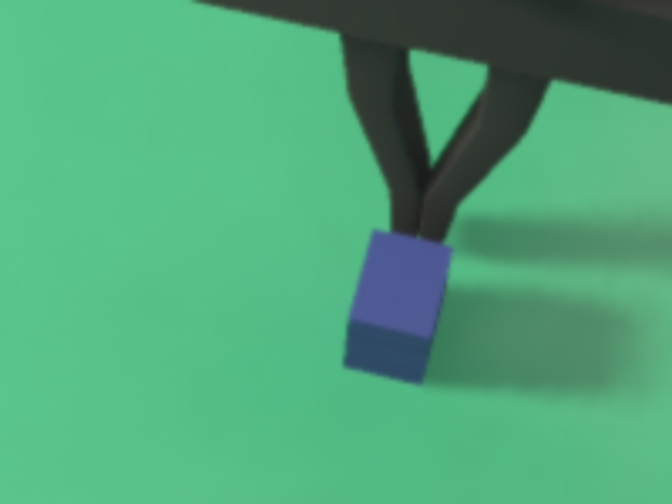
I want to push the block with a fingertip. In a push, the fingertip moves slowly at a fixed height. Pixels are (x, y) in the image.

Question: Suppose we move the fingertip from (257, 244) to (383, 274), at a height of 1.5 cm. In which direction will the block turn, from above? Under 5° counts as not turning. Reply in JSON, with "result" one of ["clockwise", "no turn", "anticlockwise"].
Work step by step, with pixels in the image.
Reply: In the image, it goes mostly right.
The center of mass is at (397, 307).
The push's line passes above the center of mass.
Pushing right, above the center of mass, turns it clockwise.
Answer: {"result": "clockwise"}
